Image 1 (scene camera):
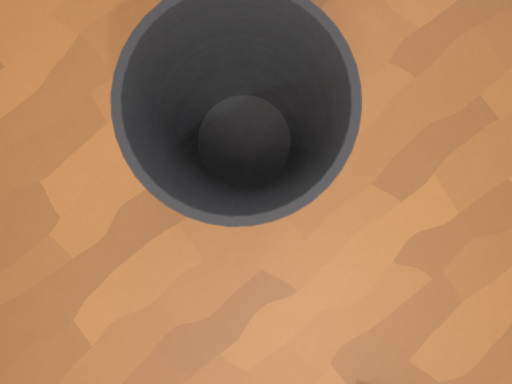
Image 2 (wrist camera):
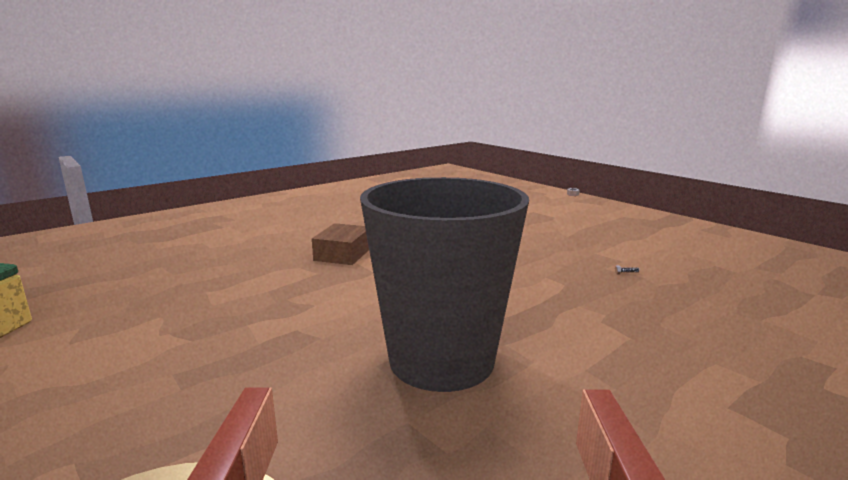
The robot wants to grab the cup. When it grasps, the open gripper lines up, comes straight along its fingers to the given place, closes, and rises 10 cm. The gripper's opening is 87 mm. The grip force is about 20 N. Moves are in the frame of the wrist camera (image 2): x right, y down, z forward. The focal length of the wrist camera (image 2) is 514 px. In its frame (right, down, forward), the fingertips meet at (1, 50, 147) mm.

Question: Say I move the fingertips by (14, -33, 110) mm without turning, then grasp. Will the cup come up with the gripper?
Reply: Yes
